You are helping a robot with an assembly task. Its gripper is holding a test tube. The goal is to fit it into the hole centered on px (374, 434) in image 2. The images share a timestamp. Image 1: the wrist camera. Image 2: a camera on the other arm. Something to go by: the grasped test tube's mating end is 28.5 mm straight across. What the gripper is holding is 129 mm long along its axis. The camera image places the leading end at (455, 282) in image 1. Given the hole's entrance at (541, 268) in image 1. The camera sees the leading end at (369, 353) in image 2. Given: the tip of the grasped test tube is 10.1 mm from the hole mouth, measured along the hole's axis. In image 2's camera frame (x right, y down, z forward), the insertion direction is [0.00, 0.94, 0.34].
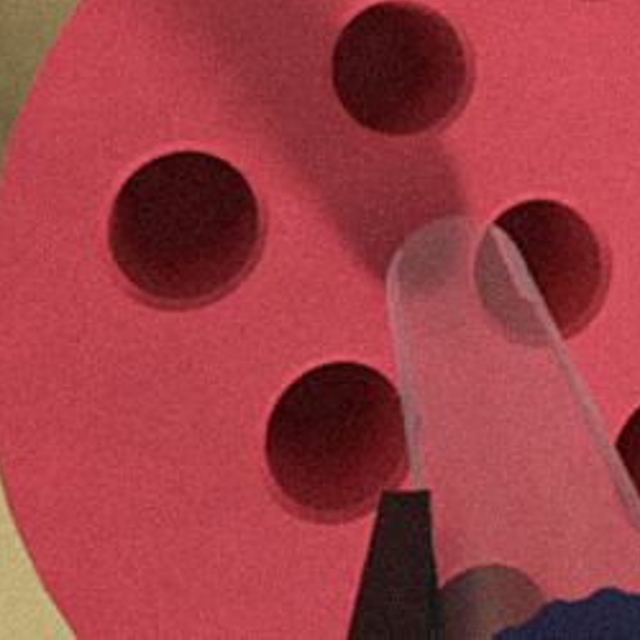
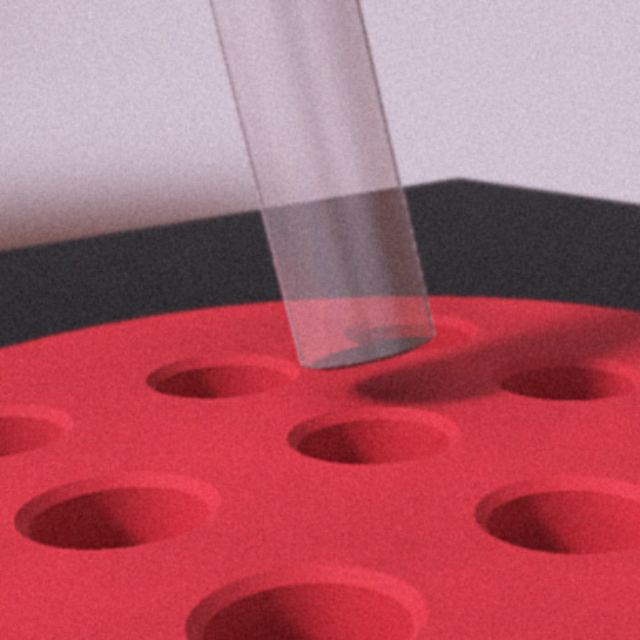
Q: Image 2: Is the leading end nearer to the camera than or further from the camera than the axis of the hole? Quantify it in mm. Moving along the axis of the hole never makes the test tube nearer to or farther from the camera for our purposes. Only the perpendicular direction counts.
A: further, 22 mm
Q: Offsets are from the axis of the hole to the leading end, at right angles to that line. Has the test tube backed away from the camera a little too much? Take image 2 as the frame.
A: Yes
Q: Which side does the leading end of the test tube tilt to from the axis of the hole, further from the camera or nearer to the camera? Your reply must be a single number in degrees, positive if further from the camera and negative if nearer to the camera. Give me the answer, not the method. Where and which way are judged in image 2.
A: -6.3
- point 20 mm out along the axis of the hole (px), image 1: (573, 287)
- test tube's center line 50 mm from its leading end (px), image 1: (495, 411)
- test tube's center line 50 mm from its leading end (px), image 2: (310, 109)
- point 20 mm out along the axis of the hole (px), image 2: (370, 334)
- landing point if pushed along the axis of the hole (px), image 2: (371, 399)
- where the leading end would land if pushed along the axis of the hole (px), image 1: (444, 272)
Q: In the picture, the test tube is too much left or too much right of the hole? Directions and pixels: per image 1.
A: Too much left
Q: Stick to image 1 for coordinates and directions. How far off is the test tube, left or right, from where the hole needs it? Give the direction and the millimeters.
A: 22 mm left
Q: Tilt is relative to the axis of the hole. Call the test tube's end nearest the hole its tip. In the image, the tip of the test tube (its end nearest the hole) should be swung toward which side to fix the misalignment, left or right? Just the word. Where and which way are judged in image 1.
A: left
